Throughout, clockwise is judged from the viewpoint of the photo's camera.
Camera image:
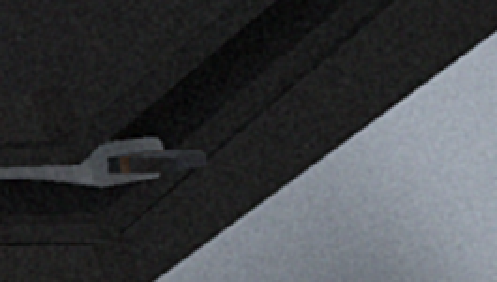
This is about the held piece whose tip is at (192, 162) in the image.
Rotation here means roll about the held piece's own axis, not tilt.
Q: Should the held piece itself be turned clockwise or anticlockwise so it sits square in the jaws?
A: Anticlockwise
